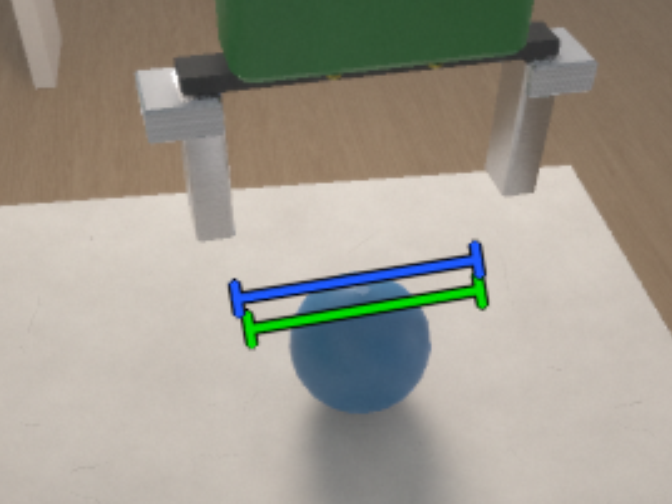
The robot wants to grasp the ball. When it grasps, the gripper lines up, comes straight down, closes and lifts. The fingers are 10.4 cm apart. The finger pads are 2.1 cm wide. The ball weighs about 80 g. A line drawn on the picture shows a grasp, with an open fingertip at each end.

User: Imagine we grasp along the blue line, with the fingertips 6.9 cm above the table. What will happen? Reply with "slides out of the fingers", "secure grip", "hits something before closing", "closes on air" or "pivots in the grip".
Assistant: closes on air
